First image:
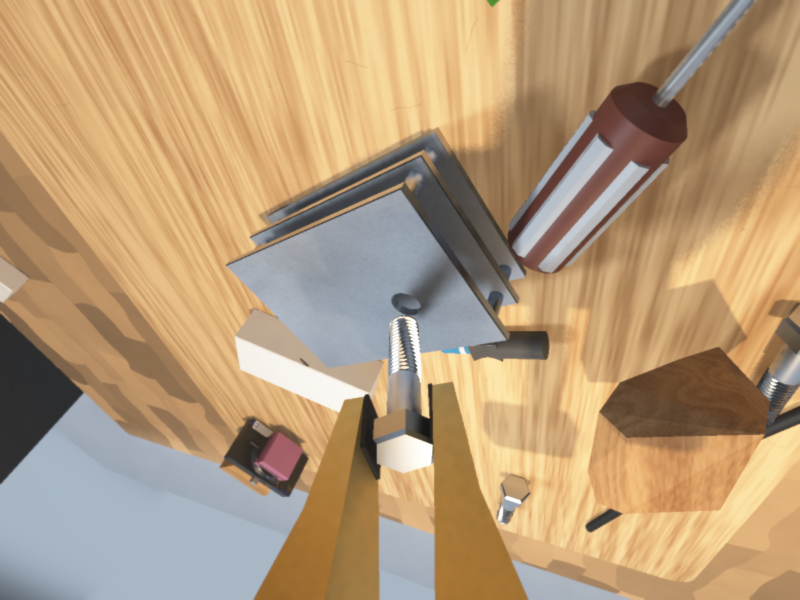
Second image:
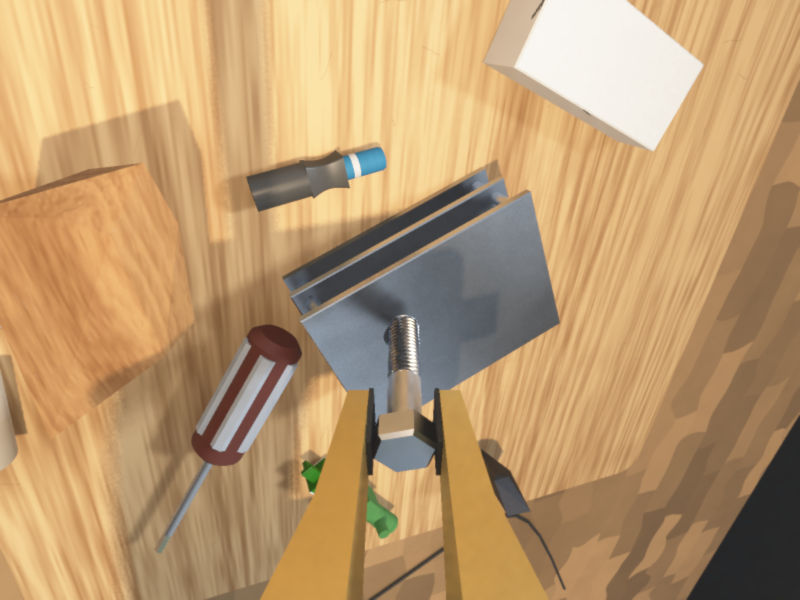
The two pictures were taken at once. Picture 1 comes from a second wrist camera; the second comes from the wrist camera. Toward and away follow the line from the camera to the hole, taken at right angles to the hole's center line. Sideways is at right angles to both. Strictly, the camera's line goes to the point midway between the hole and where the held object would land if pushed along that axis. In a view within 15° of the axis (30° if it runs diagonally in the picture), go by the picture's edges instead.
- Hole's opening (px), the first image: [405, 304]
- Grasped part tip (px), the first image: [404, 325]
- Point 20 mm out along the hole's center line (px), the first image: [384, 350]
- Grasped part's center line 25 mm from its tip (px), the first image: [404, 380]
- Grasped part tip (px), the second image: [404, 325]
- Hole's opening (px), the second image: [397, 334]
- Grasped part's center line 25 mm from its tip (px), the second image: [404, 380]
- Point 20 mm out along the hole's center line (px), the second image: [420, 367]
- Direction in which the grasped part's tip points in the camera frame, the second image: [0.01, -0.60, 0.80]
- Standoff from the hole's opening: 4.2 mm
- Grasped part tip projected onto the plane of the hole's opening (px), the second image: [399, 319]
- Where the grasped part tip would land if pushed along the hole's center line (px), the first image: [408, 316]
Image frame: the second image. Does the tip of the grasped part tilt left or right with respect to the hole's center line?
Right
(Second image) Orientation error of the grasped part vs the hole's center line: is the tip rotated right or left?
Right
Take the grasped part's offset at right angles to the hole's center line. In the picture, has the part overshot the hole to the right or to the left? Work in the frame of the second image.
It has overshot to the right.
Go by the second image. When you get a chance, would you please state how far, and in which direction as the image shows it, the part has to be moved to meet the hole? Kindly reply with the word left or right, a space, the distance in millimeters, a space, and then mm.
left 3.5 mm
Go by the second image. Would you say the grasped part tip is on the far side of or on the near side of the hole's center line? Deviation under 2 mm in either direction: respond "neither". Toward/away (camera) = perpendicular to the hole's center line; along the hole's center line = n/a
Near side
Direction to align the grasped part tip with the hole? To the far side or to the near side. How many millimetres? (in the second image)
4.9 mm to the far side
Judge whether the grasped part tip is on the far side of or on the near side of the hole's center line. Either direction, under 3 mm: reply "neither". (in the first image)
Far side
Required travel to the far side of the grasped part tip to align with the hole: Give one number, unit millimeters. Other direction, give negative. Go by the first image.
-5.5
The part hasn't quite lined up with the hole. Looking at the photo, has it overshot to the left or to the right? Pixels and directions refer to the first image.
It has overshot to the right.
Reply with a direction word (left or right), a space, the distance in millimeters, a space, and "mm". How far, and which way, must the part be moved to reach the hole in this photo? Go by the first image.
left 2.4 mm
